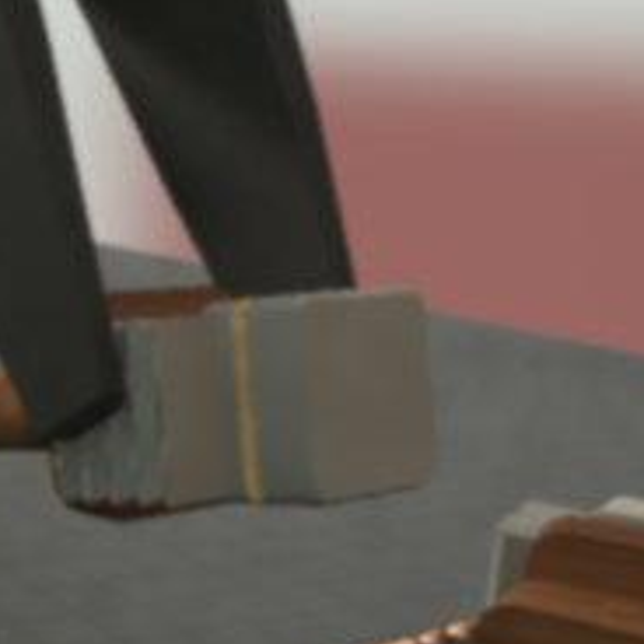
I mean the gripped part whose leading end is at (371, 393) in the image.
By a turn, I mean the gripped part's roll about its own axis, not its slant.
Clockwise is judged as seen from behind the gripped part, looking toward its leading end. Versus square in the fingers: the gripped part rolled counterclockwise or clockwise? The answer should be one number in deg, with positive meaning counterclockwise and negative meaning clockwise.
-6
